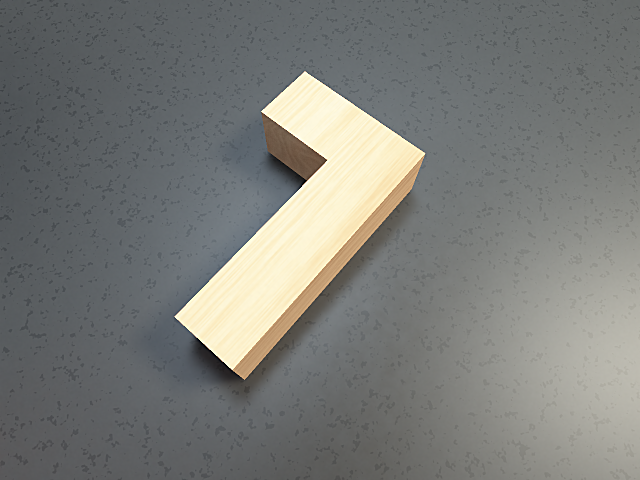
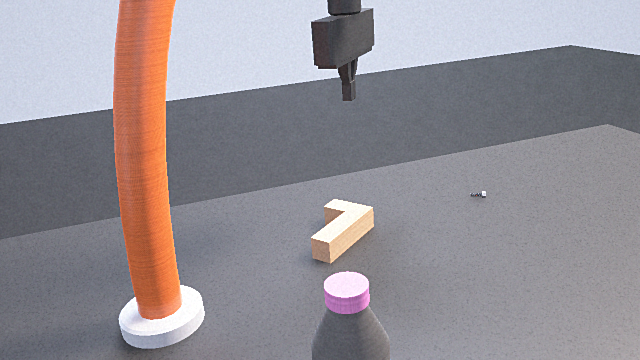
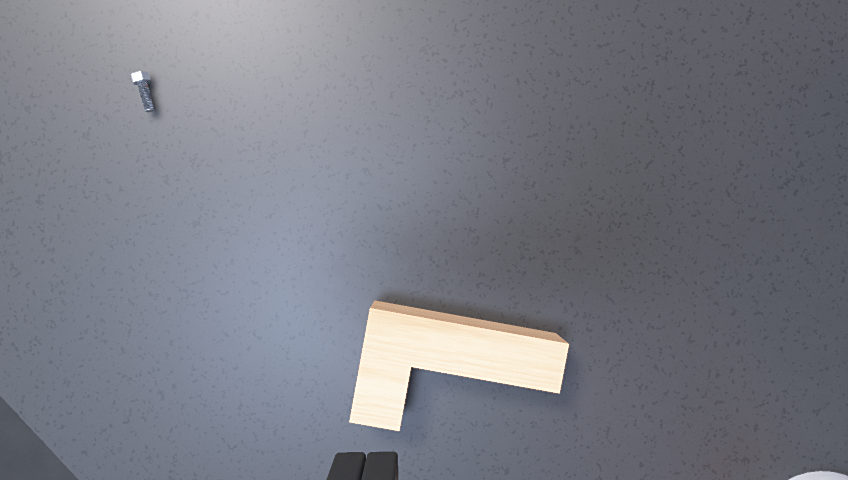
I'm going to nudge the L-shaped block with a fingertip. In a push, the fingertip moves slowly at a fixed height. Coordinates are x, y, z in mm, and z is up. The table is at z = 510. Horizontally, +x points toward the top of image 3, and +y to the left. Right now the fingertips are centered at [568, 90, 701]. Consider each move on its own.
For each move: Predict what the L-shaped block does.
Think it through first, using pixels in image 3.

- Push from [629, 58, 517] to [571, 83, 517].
Center of mass: [443, 355]
Path: [448, 236] to [407, 333]
Looking along the push, its line passes 24 mm right of the center of mass.
Pushing on the right turns it counterclockwise.
Answer: It slides, and turns counterclockwise by about 20° (seen from above).

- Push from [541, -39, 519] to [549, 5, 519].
Center of mass: [443, 355]
Path: [607, 382] to [535, 369]
The line of the push goes through the center of mass.
That leaves almost no lever to turn it.
Answer: It slides along with almost no turn.
